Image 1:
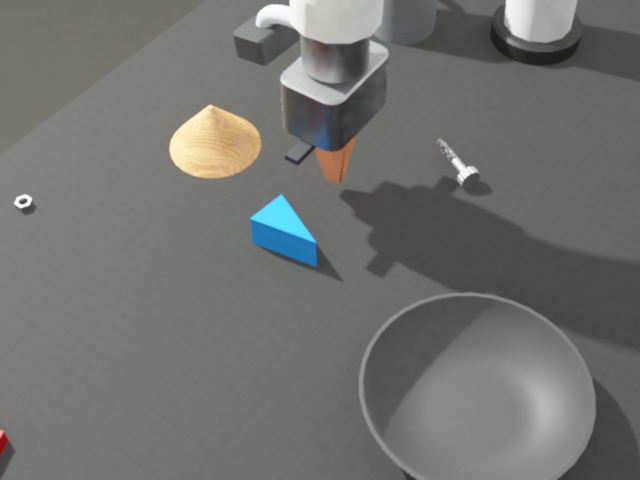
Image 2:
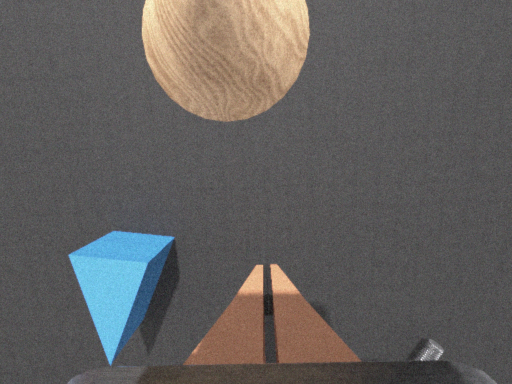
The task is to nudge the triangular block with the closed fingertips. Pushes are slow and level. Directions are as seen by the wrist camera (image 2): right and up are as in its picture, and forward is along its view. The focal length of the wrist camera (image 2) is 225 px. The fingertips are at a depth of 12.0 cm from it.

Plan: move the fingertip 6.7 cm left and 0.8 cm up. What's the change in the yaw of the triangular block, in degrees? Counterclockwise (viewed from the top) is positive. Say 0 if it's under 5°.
35

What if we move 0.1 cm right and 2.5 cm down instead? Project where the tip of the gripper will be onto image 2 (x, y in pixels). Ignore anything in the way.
(268, 321)
